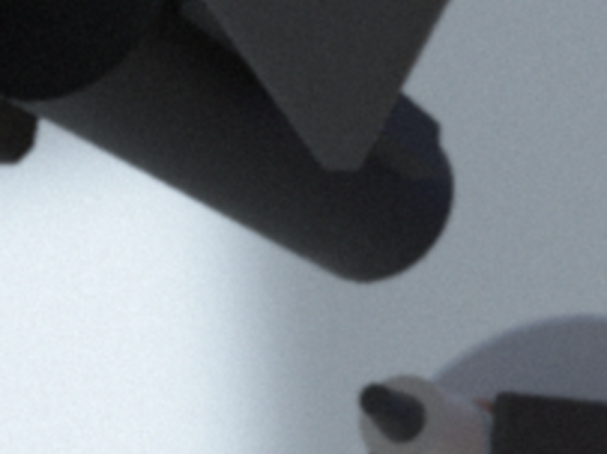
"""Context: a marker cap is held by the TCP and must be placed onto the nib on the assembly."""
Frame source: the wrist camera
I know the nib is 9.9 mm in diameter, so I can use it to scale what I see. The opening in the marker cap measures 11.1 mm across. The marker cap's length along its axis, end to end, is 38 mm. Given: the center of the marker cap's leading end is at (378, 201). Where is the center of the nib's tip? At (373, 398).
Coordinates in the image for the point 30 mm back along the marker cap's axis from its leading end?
(148, 46)
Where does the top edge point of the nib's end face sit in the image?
(374, 382)
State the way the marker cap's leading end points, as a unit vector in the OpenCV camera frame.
[0.29, 0.38, 0.88]
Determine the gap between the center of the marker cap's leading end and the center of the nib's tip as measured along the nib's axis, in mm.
29.2 mm
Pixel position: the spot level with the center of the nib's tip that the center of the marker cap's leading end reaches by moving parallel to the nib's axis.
(465, 301)
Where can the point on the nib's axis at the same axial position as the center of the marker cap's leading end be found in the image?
(261, 320)
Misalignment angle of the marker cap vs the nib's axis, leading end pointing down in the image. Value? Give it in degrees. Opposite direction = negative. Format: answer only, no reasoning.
-1
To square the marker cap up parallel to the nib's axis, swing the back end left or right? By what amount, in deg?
right, 10°
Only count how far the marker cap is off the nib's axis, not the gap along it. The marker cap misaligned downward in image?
No
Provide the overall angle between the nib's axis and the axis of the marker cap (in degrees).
10°
